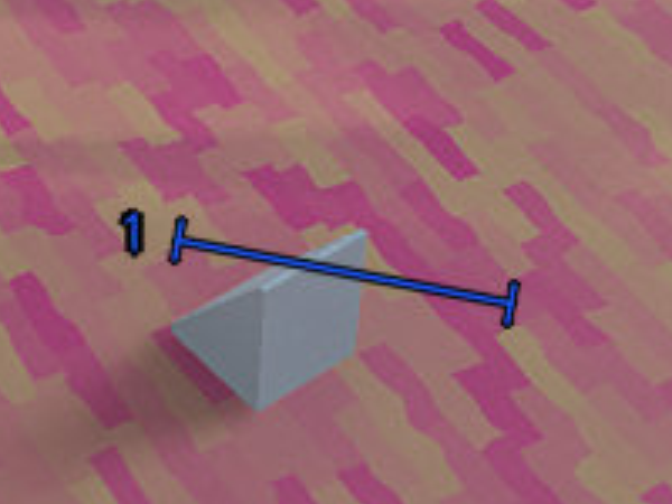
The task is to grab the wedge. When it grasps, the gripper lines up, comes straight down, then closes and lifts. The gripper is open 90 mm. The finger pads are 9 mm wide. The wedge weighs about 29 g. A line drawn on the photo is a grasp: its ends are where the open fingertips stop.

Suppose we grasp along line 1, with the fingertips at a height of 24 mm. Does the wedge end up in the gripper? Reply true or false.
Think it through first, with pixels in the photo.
Open fingertips: [178, 240] and [510, 303]
Way in: clear.
The fingers overlap it by 21 mm from their tips.
They meet a corner or a slope.
That's too steep for friction to hold.
Answer: false
